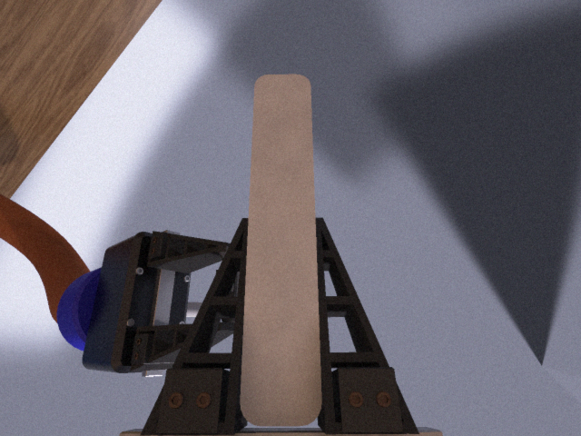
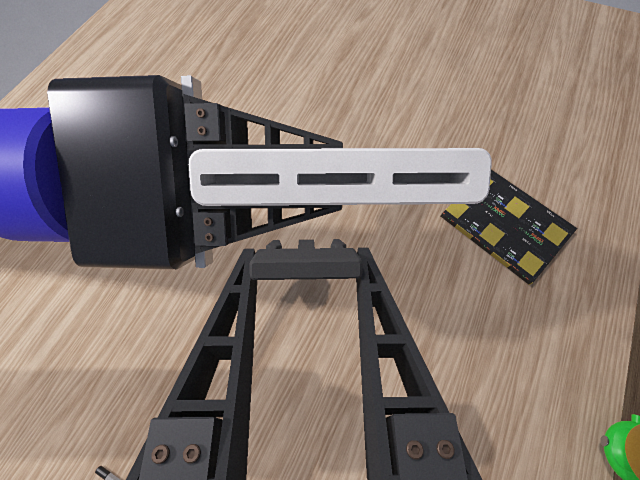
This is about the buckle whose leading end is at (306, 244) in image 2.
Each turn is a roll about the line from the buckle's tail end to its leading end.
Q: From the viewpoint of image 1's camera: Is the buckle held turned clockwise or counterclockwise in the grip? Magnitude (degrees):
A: 0°

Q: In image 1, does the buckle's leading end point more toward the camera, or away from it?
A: Toward
